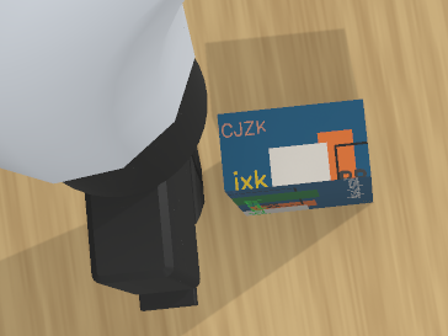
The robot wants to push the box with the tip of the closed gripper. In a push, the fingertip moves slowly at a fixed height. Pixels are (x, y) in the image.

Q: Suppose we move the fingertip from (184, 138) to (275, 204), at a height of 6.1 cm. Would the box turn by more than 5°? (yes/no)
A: yes
